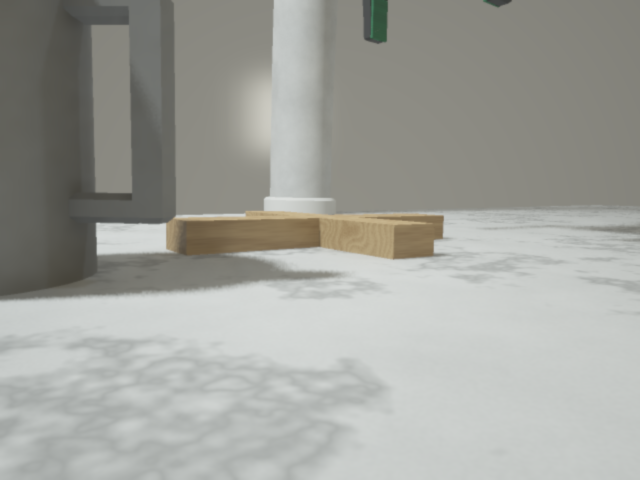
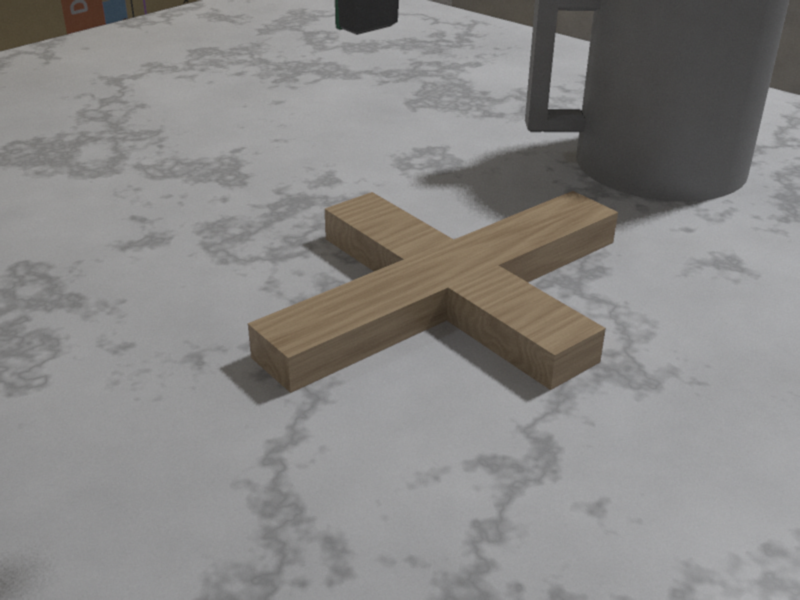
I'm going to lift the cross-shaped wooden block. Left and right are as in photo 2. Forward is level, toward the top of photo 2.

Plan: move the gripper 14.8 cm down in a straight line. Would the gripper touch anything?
Yes.
